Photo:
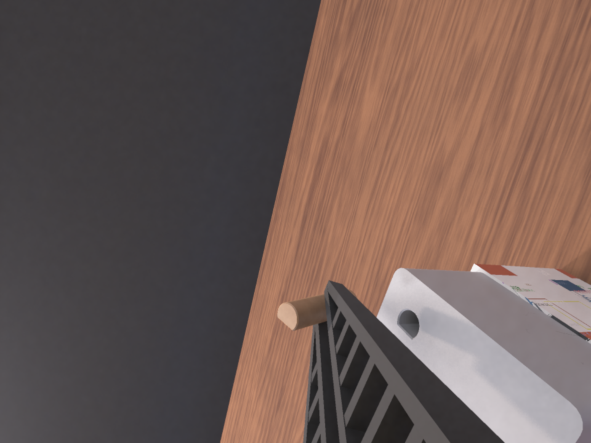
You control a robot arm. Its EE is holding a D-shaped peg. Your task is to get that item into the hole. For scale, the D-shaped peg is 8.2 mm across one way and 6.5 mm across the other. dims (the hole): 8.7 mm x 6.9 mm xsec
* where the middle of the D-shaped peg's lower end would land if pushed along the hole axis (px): [374, 301]
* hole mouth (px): [407, 324]
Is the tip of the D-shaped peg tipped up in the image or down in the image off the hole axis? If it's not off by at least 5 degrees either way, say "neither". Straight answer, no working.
up
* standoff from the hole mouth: 11.1 mm
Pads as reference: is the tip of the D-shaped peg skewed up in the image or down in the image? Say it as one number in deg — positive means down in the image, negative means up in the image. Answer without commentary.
0
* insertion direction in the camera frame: [0.87, 0.09, 0.48]
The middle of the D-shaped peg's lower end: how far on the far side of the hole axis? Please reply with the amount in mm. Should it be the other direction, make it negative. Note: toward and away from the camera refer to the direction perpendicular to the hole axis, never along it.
15.2
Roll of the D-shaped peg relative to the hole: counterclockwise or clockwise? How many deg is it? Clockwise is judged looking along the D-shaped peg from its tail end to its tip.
0 degrees
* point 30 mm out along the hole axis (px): [326, 327]
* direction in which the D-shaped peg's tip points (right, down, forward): [0.68, -0.01, 0.73]
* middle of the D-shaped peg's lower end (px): [348, 301]
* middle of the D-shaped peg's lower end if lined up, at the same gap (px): [380, 325]
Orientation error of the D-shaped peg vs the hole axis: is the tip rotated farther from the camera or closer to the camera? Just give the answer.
farther
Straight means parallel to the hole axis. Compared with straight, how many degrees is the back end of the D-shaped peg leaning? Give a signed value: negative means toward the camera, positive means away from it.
-17°
